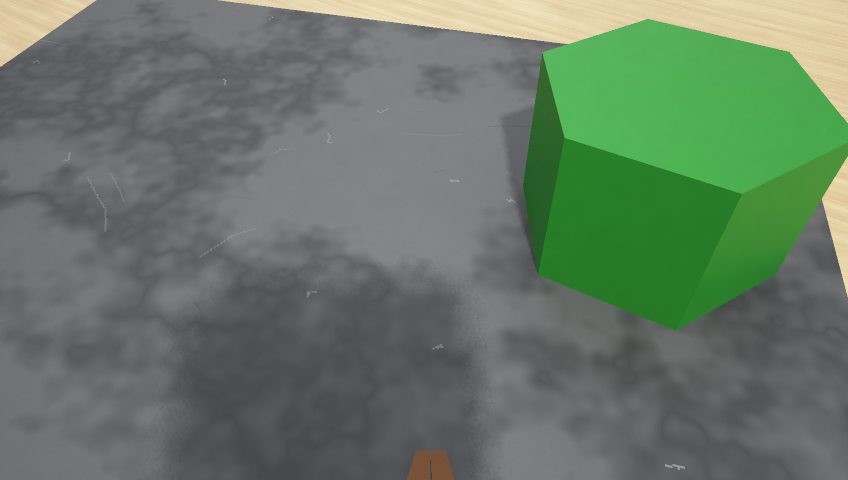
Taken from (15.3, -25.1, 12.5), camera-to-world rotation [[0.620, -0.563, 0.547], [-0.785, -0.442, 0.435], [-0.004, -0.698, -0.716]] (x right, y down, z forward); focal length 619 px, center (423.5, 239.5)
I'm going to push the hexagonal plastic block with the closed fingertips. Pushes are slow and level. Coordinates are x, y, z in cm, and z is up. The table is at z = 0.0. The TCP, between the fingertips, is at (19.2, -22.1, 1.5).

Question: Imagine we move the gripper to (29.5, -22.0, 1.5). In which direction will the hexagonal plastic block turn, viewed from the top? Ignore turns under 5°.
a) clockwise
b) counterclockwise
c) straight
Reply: c
